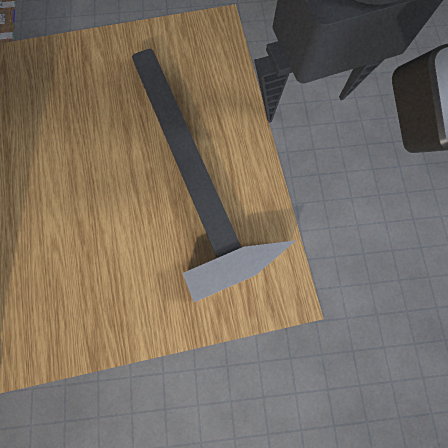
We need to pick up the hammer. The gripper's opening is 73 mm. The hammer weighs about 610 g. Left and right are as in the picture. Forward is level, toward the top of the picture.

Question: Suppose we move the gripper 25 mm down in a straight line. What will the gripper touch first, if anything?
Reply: Nothing
